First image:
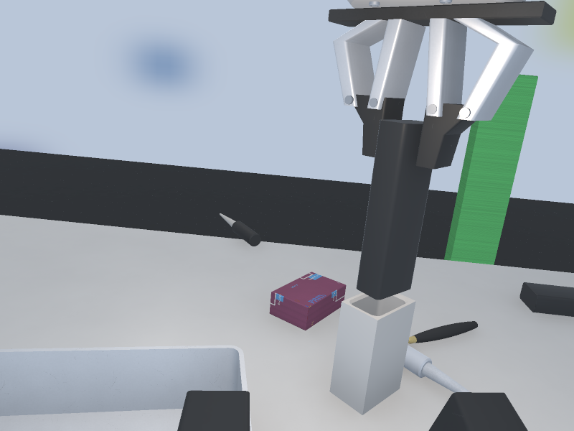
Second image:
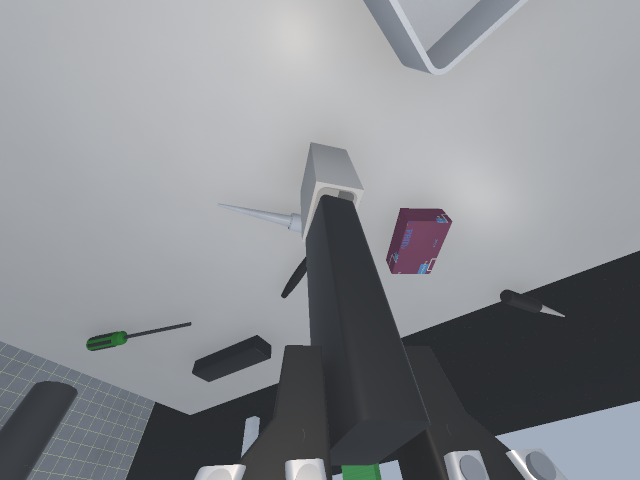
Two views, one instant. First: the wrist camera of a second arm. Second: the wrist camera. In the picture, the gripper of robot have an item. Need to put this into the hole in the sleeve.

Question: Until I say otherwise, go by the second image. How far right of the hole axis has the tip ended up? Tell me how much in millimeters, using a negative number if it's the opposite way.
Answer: -2
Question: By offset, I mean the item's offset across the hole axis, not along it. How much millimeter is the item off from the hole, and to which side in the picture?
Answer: 2 mm to the left
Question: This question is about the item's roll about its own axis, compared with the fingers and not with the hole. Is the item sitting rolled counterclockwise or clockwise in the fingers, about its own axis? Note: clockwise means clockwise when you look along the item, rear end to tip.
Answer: Clockwise
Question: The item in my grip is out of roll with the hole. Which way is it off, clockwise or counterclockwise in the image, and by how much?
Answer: Clockwise, by 5°.
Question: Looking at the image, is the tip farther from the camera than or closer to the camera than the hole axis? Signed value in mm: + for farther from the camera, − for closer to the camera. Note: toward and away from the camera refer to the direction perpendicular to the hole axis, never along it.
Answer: -4
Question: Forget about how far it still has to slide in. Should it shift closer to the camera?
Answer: No
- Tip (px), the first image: (383, 288)
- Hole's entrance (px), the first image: (379, 301)
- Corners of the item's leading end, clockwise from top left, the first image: (354, 288), (389, 277), (412, 288), (377, 301)
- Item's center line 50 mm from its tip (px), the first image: (397, 203)
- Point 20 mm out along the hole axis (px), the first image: (384, 269)
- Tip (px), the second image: (328, 223)
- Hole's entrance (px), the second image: (331, 217)
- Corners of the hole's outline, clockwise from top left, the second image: (321, 188), (356, 194), (339, 242), (308, 237)
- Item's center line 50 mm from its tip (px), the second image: (342, 300)
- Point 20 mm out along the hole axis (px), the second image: (335, 239)
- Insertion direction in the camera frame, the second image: [-0.07, -0.61, 0.79]
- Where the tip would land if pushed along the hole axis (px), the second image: (326, 212)
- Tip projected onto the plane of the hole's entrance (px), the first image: (381, 304)
